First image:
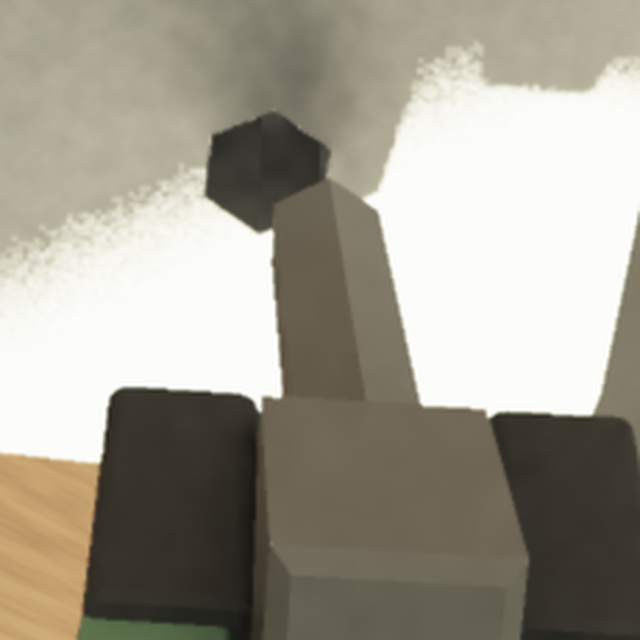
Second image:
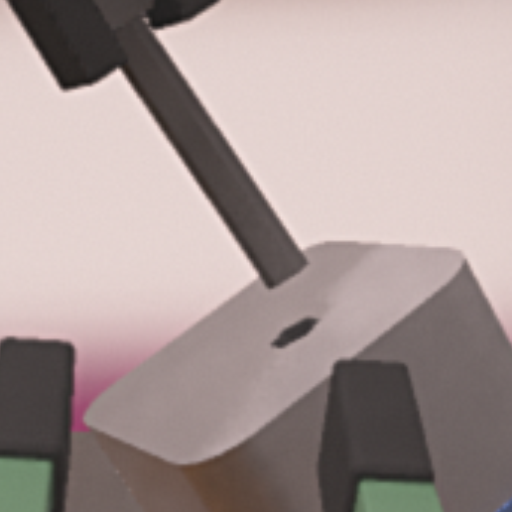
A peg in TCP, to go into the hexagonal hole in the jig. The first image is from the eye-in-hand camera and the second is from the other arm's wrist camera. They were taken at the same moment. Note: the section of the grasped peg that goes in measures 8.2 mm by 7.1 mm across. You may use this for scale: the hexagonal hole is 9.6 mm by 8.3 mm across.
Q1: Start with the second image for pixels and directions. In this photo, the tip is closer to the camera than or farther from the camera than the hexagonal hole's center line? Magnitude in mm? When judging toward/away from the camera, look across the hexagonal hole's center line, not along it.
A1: farther, 1 mm
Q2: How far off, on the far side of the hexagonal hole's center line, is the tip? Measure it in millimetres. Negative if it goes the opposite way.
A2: +1
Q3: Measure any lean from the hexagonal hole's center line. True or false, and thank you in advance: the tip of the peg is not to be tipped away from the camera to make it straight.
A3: False
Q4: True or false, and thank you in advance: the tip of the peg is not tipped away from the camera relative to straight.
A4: True
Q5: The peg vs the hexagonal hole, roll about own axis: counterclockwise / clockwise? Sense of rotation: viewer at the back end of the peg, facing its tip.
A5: counterclockwise
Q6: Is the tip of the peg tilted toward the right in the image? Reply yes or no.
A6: yes
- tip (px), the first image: (324, 236)
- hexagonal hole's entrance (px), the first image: (266, 174)
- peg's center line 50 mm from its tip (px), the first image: (364, 503)
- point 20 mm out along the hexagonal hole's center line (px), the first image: (262, 307)
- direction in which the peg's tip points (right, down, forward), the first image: [-0.03, -0.33, 0.95]
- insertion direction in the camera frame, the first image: [0.01, -0.49, 0.87]
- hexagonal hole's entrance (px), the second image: (294, 332)
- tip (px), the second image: (288, 276)
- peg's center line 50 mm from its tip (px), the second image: (120, 26)
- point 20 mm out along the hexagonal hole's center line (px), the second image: (235, 232)
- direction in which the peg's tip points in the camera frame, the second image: [0.56, 0.82, 0.10]
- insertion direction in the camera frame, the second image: [0.51, 0.81, 0.28]
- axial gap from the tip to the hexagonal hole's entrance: 9 mm
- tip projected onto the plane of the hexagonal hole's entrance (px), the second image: (313, 318)
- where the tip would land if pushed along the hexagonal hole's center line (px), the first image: (324, 182)
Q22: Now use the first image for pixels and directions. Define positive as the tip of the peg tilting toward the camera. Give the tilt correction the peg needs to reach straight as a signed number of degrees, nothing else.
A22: 10
